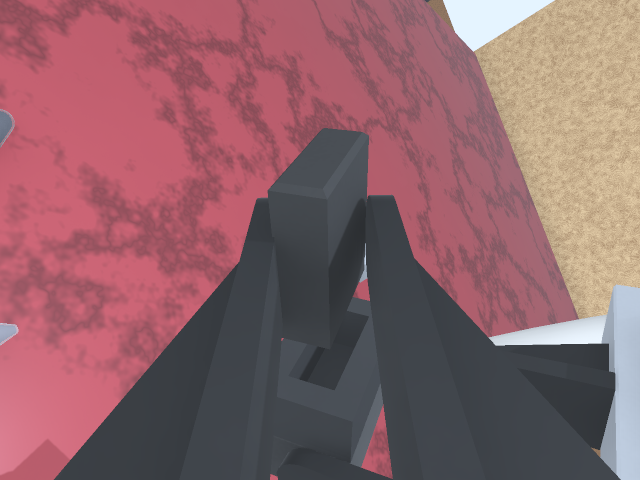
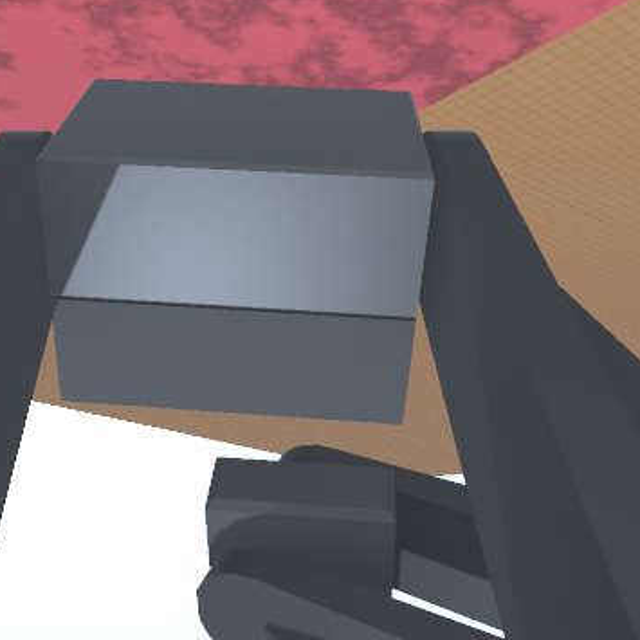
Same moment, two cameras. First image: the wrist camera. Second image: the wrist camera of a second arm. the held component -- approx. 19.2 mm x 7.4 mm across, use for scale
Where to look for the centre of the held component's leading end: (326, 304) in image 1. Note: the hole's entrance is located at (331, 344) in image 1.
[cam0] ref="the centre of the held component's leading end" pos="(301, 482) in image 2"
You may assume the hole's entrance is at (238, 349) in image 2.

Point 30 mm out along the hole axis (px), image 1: (333, 204)
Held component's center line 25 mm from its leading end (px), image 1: (323, 163)
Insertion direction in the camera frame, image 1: [0.00, 0.85, 0.53]
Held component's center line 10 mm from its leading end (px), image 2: (302, 550)
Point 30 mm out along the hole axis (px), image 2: (235, 562)
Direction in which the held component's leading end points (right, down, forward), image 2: [-0.05, -0.89, -0.46]
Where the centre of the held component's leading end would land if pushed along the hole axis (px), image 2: (308, 363)
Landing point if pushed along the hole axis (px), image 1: (326, 371)
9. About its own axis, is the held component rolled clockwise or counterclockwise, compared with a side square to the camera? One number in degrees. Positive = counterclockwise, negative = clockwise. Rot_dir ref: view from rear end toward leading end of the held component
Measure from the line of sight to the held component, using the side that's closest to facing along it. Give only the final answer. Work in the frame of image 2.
+4.8
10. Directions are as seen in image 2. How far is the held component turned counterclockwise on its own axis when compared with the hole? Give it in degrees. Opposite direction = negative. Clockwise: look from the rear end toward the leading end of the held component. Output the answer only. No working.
+2.7
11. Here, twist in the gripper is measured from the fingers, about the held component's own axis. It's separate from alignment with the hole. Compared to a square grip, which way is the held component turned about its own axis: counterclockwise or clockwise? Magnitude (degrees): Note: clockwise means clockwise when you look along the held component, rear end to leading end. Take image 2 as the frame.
Clockwise, 19.2 degrees
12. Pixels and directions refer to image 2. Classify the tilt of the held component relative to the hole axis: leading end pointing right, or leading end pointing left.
Left
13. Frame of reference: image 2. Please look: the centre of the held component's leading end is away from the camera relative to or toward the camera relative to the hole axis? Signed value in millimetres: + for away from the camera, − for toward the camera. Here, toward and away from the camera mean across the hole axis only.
-1.8
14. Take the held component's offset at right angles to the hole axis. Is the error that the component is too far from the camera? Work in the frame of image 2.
No
